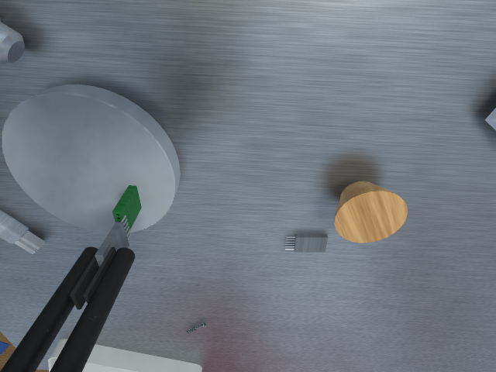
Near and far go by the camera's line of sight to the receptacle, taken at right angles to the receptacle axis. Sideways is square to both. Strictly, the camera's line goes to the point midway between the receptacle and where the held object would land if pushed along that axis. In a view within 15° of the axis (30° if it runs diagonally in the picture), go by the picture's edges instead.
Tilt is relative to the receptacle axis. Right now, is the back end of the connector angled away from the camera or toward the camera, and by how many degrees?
Toward the camera, 4.3 degrees
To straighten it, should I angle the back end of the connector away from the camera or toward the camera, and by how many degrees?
Away from the camera, 4.3 degrees
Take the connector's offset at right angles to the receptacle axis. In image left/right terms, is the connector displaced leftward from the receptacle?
No
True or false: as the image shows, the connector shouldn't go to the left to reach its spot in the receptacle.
False
